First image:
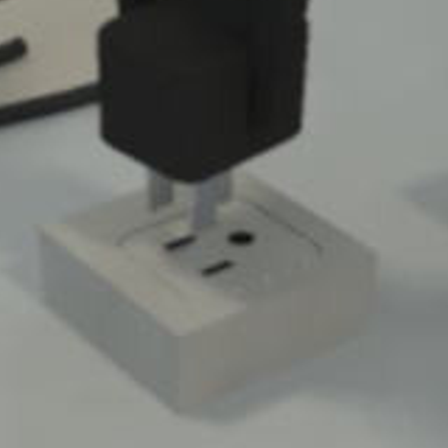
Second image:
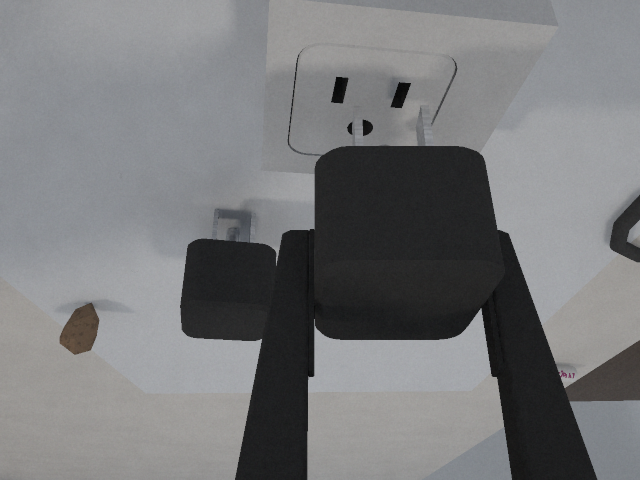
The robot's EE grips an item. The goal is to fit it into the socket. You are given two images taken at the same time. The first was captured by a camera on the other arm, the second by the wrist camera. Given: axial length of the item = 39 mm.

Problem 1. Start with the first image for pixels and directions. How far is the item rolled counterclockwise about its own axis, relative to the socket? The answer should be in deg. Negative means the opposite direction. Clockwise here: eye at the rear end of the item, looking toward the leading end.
7
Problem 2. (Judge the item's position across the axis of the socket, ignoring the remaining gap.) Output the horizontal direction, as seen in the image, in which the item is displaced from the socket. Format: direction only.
left
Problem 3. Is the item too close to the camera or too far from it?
Too far
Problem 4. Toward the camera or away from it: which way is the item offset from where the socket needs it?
Away
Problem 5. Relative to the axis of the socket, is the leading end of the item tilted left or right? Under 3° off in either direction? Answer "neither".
neither
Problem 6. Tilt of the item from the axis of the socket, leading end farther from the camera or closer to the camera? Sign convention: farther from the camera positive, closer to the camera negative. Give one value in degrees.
0
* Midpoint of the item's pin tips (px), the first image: (199, 210)
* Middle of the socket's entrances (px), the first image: (218, 247)
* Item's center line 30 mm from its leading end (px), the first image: (202, 66)
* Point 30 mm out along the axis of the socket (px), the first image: (222, 108)
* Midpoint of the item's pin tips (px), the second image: (386, 132)
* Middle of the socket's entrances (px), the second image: (365, 110)
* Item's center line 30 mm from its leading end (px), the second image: (396, 264)
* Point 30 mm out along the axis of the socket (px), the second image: (373, 232)
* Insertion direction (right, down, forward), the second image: [-0.01, -0.88, 0.48]
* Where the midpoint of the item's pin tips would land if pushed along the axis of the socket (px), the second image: (383, 103)
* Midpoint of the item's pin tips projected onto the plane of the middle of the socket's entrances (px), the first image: (198, 244)
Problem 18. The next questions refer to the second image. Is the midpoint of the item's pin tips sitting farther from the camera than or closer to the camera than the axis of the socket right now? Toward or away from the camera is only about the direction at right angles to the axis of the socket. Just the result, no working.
Closer
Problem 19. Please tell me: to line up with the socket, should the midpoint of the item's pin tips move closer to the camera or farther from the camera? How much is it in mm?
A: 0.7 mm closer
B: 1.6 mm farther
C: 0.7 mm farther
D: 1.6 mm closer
B
